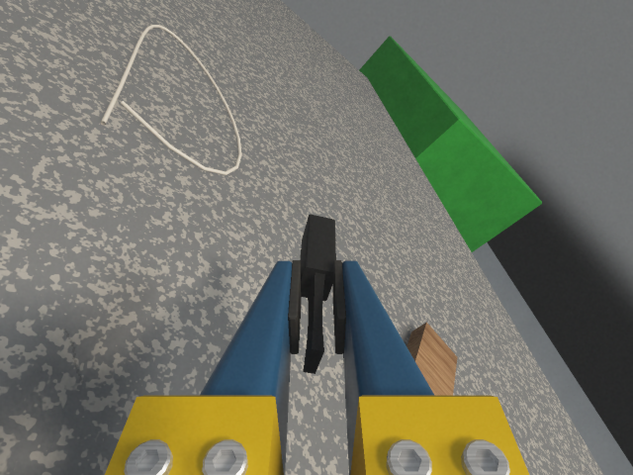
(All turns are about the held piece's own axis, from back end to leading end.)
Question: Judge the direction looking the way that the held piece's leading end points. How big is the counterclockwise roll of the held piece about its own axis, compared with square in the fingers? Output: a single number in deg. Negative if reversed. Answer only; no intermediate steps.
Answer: -14

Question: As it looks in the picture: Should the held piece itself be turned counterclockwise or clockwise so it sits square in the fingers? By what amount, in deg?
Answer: counterclockwise, 14°

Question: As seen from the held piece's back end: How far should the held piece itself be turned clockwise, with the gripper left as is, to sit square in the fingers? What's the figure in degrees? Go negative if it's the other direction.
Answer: -14
